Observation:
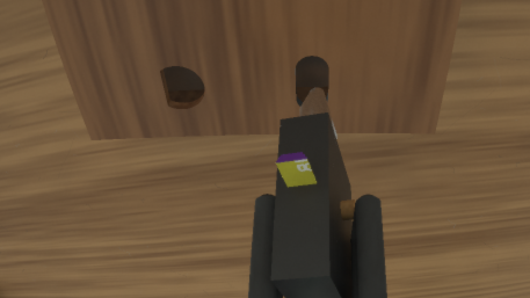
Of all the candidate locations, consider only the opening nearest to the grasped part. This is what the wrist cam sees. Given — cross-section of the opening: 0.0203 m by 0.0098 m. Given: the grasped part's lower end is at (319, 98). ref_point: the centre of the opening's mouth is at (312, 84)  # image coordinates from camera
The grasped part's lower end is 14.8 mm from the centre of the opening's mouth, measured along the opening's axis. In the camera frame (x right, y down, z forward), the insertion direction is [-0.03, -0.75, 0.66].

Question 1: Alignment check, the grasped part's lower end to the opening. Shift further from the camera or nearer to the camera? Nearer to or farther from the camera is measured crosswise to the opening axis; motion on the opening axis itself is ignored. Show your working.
Tip at (319, 98), opening at (312, 84)
Gap along the axis ≈ 14.8 mm
Pushed straight in, it lands at (318, 68)
Its miss has a component of 15.8 px nearer to the camera
Scale that way ≈ 2.76 px/mm
Offset = 15.8 / 2.76 = 5.7 mm
=> further

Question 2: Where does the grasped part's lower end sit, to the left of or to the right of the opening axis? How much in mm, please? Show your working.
Tip at (319, 98), opening at (312, 84)
Gap along the axis ≈ 14.8 mm
Pushed straight in, it lands at (318, 68)
Its miss has a component of 6.5 px to the right
Scale that way ≈ 3.4 px/mm
Offset = 6.5 / 3.4 = 1.9 mm
=> 1.9 mm right

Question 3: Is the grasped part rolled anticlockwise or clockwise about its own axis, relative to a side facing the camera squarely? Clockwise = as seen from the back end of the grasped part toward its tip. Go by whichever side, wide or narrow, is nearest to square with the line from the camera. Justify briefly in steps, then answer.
Across its tip, its midline runs from (312, 99) to (325, 97)
Square to the camera, that would run from (312, 98) to (326, 99)
So it's rolled about 13° anticlockwise
=> anticlockwise

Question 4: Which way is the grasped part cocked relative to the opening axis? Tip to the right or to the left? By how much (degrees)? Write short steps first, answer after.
Tip at (319, 98)
50 mm back along its center line: (318, 272)
If it were straight, that would be at (323, 253)
The difference has a component of 5.8 px to the left
At about 4.88 px/mm, that's 5.8 / 4.88 = 1.2 mm
Its back end leans asin(1.2 / 50) = 1° that way, so its tip points to the right
=> 1° right

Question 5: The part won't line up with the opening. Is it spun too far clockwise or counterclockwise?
It's spun 13° too far counterclockwise.

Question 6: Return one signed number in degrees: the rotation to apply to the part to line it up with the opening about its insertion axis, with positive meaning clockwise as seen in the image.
13

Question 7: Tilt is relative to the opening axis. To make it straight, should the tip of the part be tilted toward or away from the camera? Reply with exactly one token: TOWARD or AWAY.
AWAY

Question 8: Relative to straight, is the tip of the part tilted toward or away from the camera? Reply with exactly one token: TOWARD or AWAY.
TOWARD

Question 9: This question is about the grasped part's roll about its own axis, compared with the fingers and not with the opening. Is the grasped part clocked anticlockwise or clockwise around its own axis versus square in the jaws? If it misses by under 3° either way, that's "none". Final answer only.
anticlockwise
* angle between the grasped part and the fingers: 0°
